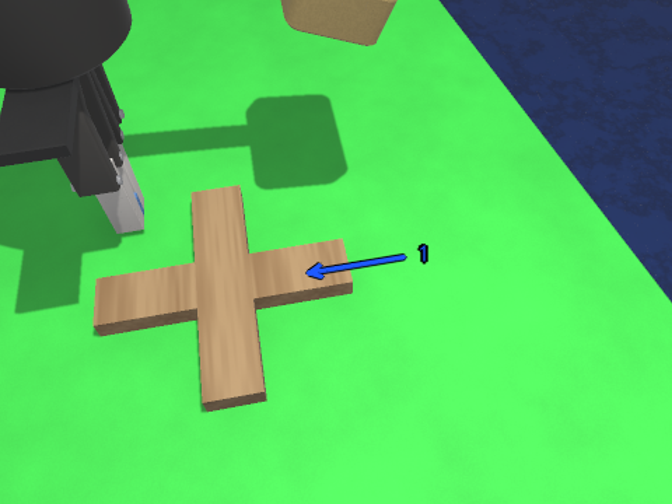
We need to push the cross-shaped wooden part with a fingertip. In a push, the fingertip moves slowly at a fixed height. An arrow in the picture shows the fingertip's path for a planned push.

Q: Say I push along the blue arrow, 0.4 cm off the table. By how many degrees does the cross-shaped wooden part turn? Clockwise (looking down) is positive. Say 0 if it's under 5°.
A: 0
